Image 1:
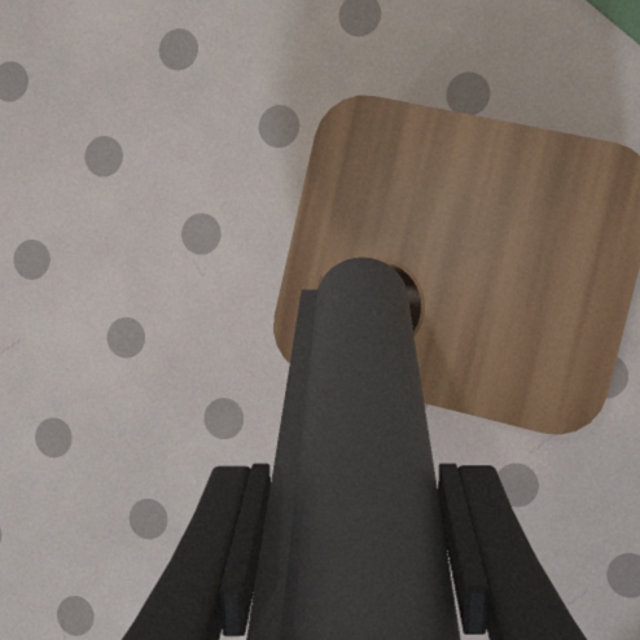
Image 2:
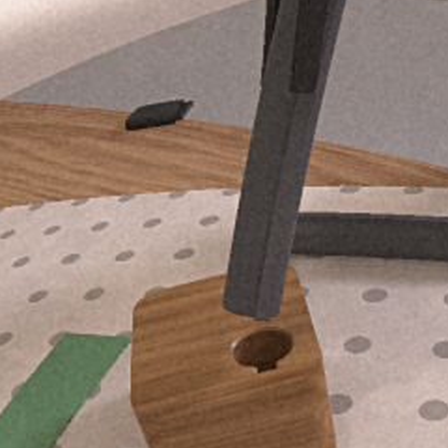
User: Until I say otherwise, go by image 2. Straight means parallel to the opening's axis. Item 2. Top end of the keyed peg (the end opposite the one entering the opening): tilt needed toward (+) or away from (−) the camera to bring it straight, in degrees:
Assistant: 16°
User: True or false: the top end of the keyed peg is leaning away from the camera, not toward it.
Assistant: True
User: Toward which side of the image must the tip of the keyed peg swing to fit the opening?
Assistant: Right
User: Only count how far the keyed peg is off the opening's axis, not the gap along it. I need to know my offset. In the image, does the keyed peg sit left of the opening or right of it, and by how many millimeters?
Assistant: Left of it, 0.9 mm
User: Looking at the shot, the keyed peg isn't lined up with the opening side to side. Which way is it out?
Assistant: Left
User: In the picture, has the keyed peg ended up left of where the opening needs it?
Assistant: Yes
